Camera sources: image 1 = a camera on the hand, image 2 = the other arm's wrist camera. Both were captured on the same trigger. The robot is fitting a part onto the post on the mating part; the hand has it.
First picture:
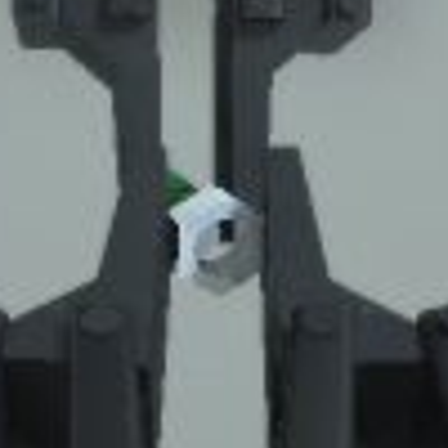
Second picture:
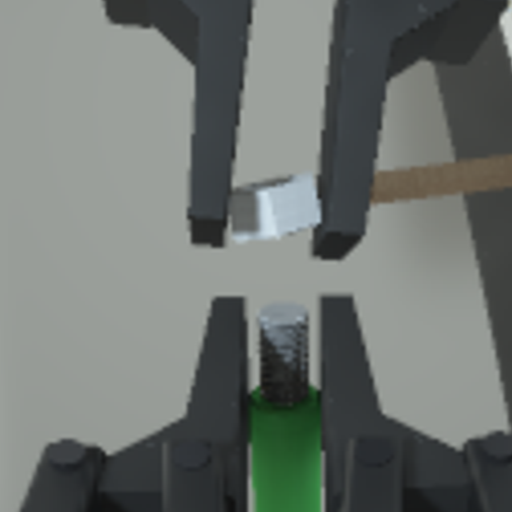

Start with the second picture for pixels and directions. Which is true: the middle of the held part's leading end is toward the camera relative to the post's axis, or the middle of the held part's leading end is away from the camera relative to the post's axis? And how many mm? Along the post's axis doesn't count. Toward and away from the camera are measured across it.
2.2 mm toward

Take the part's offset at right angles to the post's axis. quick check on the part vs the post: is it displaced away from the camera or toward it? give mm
toward the camera, 2.2 mm

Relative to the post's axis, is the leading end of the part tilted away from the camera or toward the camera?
Toward

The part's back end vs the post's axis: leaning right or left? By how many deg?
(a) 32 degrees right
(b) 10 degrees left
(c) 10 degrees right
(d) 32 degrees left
b

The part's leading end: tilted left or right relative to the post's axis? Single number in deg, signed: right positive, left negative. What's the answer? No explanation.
10
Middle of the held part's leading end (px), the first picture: [208, 233]
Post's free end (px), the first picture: [195, 234]
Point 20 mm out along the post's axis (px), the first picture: [211, 254]
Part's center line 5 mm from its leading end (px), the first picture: [219, 244]
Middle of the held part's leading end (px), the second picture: [279, 229]
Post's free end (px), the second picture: [282, 311]
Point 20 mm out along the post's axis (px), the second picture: [279, 187]
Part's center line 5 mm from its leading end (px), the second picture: [272, 195]
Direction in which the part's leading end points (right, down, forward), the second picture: [0.20, 0.98, 0.03]
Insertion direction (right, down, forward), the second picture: [0.02, 0.98, 0.21]
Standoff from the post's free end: 14.4 mm
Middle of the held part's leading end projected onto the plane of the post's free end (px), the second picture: [281, 318]
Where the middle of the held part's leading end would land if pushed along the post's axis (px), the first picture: [196, 220]
